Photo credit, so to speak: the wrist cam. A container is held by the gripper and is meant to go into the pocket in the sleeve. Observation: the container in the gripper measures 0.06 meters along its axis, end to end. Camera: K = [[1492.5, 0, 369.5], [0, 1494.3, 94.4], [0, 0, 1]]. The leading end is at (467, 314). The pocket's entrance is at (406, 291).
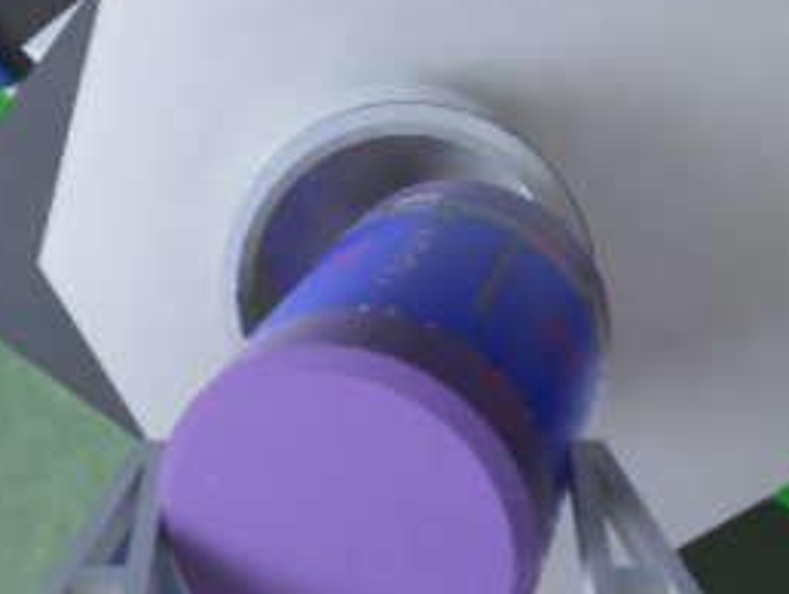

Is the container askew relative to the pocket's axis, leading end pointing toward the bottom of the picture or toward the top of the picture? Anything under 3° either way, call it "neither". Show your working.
Leading end at (467, 314)
50 mm back along its center line: (364, 491)
If it were straight, that would be at (500, 432)
The difference has a component of 67.2 px toward the bottom of the picture
At about 9.71 px/mm, that's 67.2 / 9.71 = 6.9 mm
Its rear end leans asin(6.9 / 50) = 8° that way, so its leading end points toward the top of the picture
Answer: up

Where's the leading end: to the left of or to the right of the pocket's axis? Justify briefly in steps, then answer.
Leading end at (467, 314), pocket at (406, 291)
Gap along the axis ≈ 11.6 mm
Pushed straight in, it lands at (462, 295)
Its miss has a component of 56.1 px to the right
Scale that way ≈ 7.11 px/mm
Offset = 56.1 / 7.11 = 7.9 mm
Answer: right
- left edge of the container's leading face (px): (344, 301)
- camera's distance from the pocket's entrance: 21.2 cm
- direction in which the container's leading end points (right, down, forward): [0.27, -0.22, 0.94]
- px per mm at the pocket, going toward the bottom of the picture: 7.0
